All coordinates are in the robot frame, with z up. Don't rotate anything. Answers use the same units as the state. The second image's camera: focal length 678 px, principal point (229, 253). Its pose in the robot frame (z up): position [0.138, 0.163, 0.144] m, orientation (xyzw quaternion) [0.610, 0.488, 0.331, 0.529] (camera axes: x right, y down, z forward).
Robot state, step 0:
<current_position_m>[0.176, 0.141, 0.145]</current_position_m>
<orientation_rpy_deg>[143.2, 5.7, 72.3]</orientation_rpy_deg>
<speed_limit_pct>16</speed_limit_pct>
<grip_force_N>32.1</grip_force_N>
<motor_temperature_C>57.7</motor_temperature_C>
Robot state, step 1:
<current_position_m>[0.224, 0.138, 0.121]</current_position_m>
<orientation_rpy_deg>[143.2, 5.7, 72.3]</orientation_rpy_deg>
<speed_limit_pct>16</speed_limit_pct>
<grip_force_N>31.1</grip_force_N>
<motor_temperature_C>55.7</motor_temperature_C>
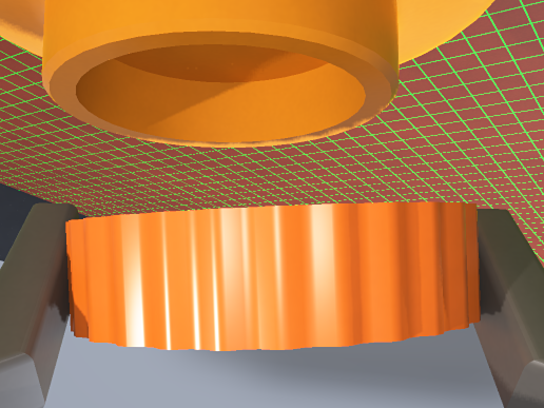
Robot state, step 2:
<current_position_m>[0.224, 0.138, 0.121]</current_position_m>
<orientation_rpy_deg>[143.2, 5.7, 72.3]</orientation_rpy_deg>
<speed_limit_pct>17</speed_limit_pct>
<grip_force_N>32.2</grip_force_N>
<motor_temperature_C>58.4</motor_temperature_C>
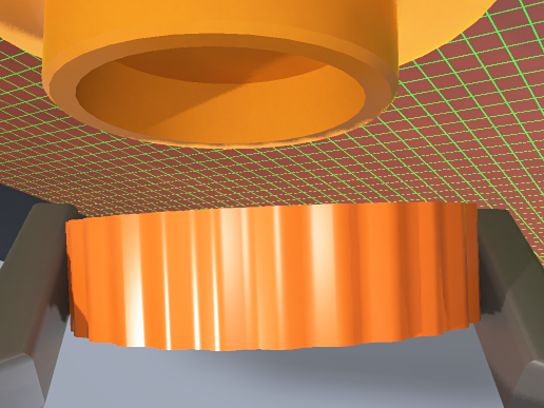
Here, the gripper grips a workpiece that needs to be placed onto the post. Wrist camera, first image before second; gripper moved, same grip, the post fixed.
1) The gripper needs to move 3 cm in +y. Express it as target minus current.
[0.000, 0.030, 0.000]
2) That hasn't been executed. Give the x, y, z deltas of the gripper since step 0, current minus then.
[0.048, -0.003, -0.024]
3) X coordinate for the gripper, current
0.224 m
